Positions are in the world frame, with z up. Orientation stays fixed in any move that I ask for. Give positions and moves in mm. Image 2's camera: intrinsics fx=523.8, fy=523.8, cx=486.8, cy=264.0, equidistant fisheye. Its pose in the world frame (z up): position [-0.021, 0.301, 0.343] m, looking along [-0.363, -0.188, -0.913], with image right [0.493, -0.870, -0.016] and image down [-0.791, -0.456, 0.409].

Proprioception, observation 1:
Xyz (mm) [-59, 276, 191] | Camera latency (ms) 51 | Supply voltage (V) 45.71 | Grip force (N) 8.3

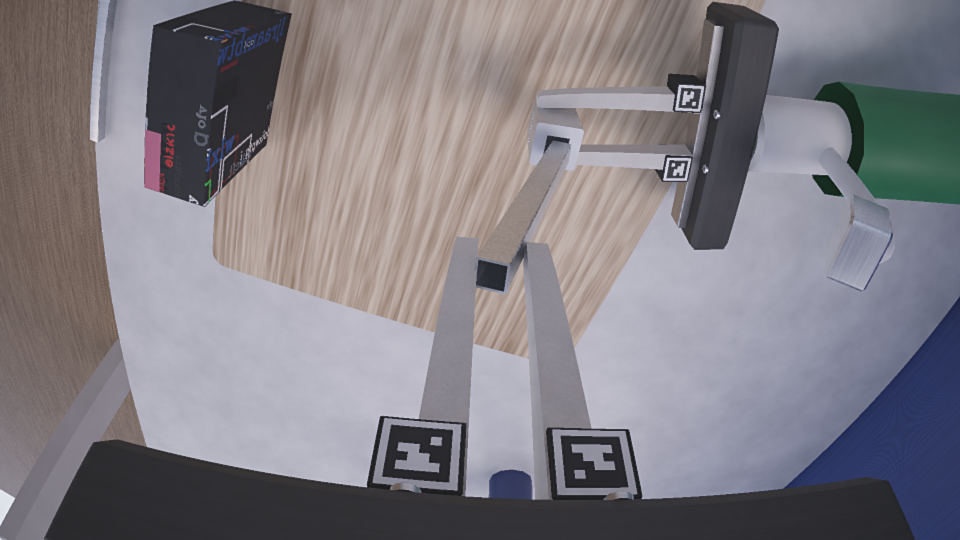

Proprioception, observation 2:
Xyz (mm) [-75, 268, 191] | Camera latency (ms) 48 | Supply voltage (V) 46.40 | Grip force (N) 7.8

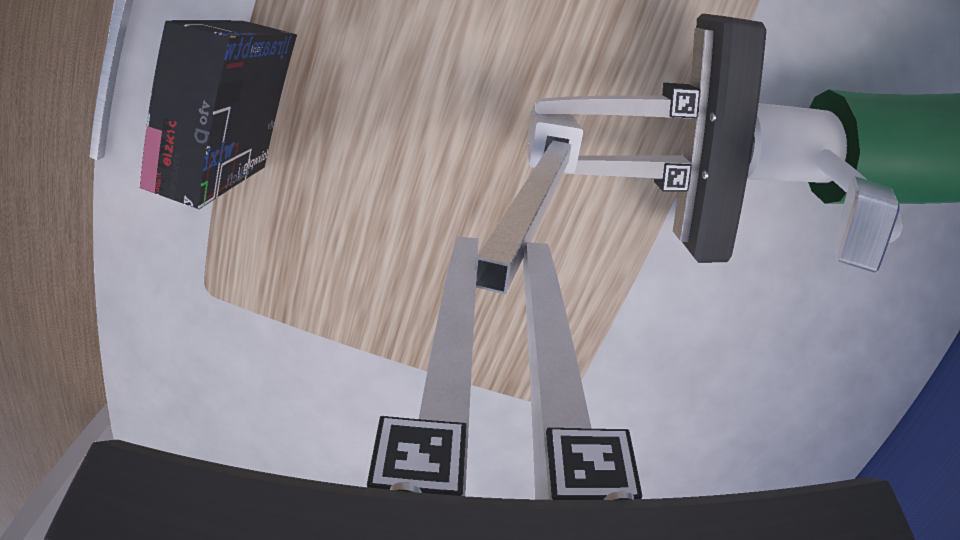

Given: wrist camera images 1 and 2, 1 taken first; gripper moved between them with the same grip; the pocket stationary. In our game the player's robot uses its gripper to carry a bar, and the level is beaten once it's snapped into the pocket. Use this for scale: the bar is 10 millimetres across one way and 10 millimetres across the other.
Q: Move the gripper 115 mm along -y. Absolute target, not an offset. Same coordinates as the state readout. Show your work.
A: Now at [-75, 268, 191]
Move by [0, -115, 0]
x: -75 + 0 = -75
y: 268 - 115 = 153
z: 191 + 0 = 191
Answer: [-75, 153, 191]

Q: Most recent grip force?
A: 7.8 N

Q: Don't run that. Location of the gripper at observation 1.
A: [-59, 276, 191]
